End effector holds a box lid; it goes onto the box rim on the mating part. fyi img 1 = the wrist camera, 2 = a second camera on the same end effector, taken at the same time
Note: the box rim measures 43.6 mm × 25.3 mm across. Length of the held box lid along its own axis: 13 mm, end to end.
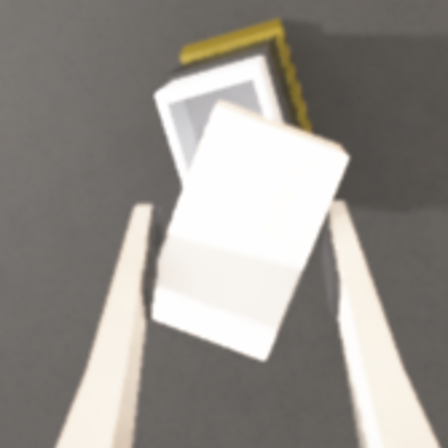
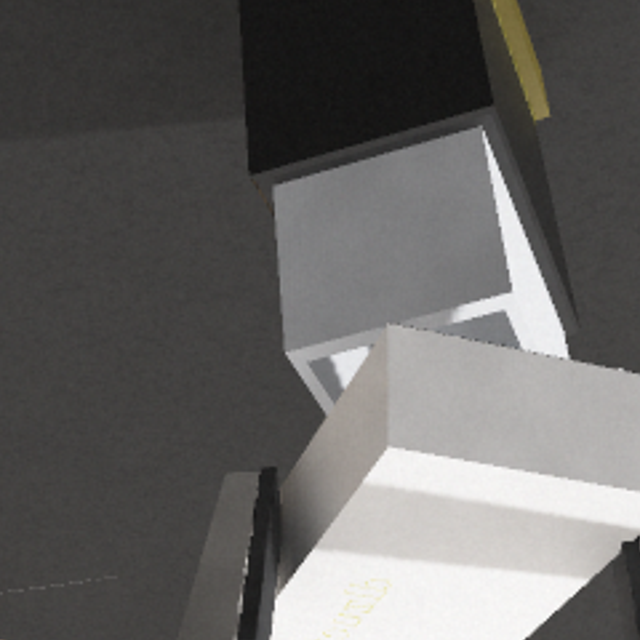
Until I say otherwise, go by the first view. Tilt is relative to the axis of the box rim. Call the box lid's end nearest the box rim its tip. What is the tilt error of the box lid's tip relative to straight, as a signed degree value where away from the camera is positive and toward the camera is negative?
+4°
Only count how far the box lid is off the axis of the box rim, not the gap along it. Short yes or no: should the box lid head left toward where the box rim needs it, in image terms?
Yes
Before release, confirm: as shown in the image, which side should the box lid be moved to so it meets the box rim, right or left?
Left
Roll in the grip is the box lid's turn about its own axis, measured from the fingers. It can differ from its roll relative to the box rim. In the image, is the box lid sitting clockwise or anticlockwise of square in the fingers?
clockwise
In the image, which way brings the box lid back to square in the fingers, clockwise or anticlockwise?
anticlockwise
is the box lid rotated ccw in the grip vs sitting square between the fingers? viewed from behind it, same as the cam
no
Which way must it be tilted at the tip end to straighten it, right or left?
right
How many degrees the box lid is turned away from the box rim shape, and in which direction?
38° clockwise
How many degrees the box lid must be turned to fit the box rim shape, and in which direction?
38° counterclockwise
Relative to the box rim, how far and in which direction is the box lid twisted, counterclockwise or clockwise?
It's twisted 38° clockwise.
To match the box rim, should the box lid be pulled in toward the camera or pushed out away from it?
Pulled in
